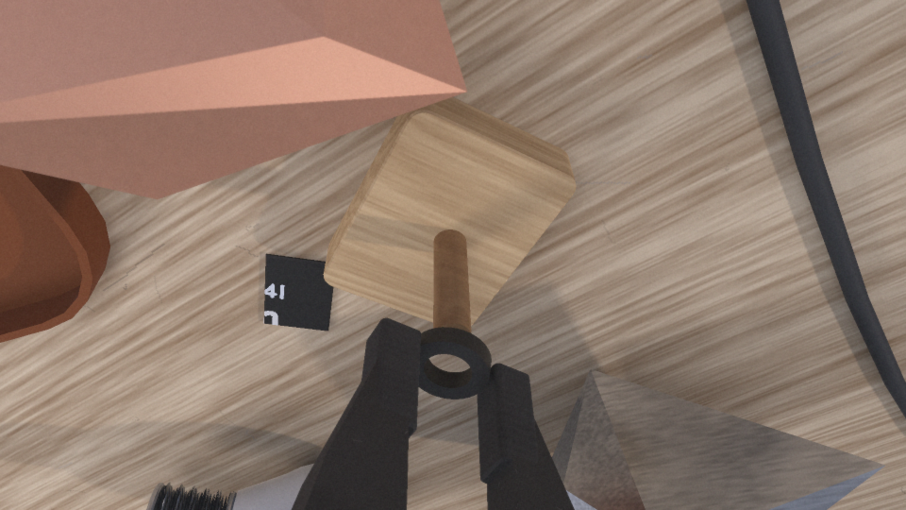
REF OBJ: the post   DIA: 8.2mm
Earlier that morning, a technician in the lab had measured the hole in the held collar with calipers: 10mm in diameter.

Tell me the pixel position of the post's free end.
(452, 337)
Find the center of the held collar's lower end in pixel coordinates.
(451, 355)
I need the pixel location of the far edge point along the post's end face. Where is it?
(452, 350)
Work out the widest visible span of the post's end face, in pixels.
38 px
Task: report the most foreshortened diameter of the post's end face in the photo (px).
26 px
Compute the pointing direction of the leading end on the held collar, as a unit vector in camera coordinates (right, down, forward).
[0.15, -0.62, 0.77]
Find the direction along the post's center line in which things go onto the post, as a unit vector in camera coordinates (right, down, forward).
[-0.02, -0.64, 0.76]
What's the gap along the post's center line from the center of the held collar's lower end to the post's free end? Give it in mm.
5.2 mm
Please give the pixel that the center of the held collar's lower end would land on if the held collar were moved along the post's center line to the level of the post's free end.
(450, 337)
